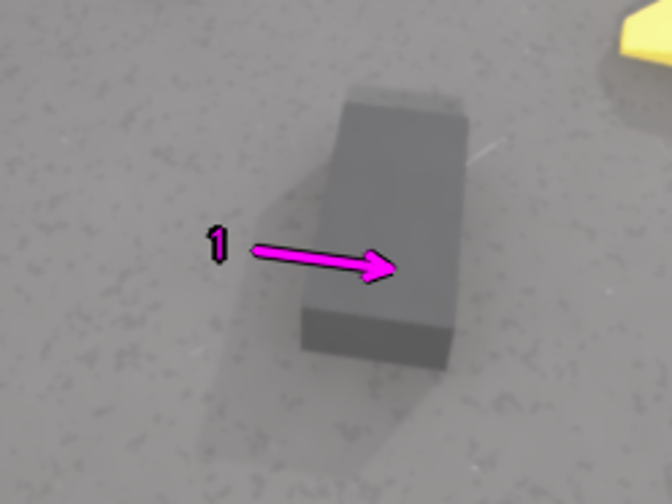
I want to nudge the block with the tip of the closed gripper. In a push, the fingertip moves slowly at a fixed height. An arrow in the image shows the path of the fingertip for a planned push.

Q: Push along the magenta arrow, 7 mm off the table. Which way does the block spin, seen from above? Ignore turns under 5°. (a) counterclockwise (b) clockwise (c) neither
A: a
